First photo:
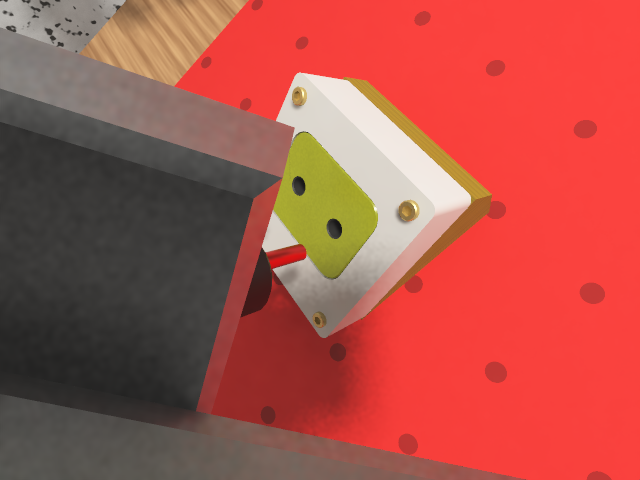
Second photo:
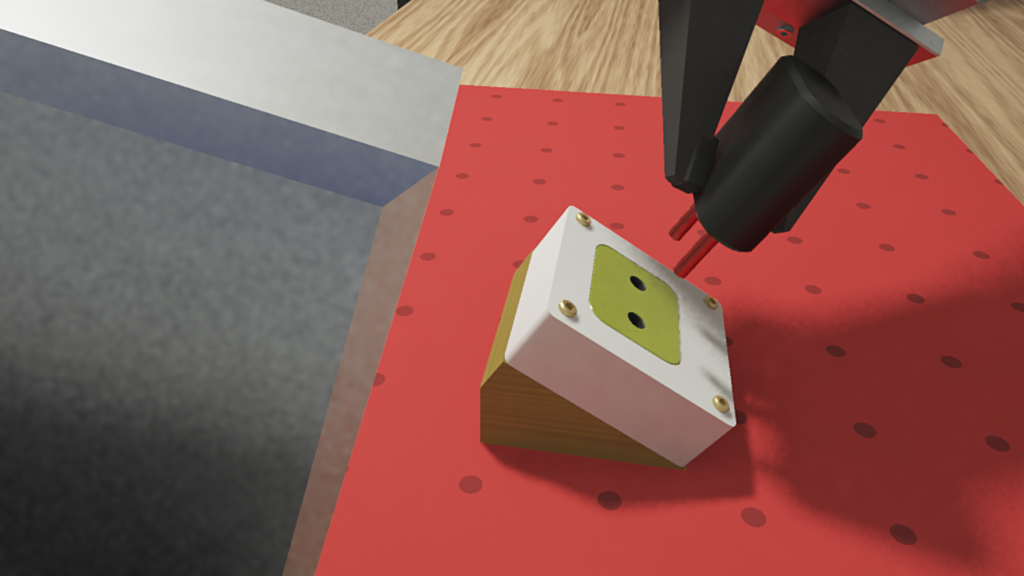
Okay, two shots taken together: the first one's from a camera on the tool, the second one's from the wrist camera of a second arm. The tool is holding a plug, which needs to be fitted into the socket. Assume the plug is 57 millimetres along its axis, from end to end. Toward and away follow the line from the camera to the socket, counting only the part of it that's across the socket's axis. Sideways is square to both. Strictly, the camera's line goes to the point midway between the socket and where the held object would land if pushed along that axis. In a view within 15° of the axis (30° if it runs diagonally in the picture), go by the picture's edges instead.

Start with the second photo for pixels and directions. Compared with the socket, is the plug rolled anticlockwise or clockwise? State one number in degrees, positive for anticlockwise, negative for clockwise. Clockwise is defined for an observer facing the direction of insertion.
4
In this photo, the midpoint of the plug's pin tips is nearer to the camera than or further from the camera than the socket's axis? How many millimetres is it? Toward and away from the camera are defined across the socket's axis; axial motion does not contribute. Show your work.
The second photo: tip at [675, 254], socket at [637, 301]
The first photo: tip at [281, 227], socket at [315, 206]
Let g be the gap along the axis, d the offset away from the second photo's camera, and s the offset to the right in the second photo
s ≈ -1.3 mm
In the second photo it looks 17.0 mm out along the axis: 0.89 g + 0.46 d = 17.0
In the first photo it looks 3.9 mm across the axis (down is positive): 0.96 d + 0.29 s = 3.9
Solving: g = 16.8 mm, d = 4.5 mm
Answer: 4.5 mm further
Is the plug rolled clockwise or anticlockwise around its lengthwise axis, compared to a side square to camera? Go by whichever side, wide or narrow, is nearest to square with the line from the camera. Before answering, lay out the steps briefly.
Across its tip, its midline runs from [669, 251] to [681, 258]
Square to the camera, that would run from [670, 249] to [681, 259]
So it's rolled about 25° anticlockwise
Answer: anticlockwise
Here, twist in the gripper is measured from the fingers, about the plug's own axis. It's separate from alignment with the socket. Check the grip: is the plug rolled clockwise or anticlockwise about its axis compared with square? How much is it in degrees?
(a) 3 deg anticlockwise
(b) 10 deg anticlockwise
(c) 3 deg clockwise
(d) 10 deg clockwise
d
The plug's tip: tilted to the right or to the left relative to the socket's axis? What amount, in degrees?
1 deg right
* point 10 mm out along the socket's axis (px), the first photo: [291, 211]
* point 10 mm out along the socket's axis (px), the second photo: [658, 278]
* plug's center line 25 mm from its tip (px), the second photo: [734, 189]
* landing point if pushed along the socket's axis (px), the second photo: [638, 293]
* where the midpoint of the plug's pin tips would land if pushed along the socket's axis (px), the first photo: [323, 218]
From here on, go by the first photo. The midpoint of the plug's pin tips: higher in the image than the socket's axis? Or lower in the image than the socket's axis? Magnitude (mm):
3.9 mm lower
